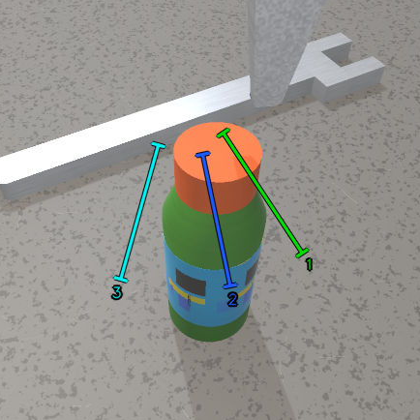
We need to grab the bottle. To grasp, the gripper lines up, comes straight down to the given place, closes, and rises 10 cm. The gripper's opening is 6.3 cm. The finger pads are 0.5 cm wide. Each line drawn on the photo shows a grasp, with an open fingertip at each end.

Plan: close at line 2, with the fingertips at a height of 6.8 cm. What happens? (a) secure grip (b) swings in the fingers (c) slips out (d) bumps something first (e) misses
a
